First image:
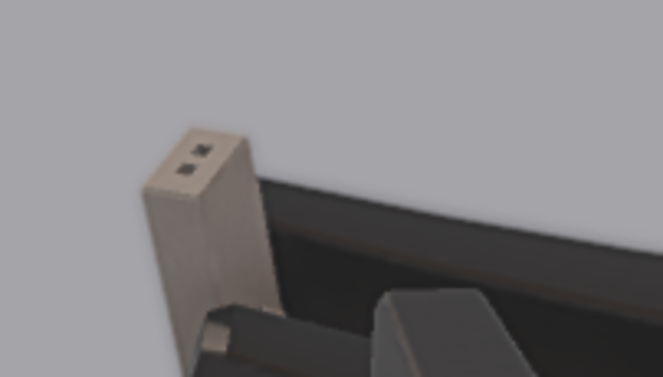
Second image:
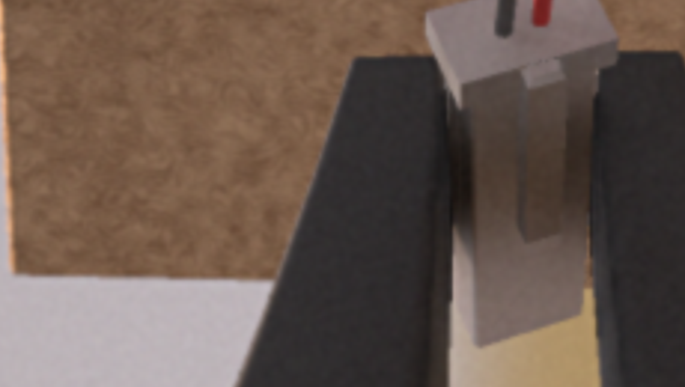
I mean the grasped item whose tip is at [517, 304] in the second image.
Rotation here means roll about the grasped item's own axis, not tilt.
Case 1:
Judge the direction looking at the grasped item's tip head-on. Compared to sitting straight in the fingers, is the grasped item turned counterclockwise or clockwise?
clockwise

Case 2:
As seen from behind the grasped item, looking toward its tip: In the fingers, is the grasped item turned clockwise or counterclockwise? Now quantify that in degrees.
counterclockwise, 20°

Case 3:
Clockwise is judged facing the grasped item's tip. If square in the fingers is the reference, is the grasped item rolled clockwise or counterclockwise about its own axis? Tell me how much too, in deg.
clockwise, 20°
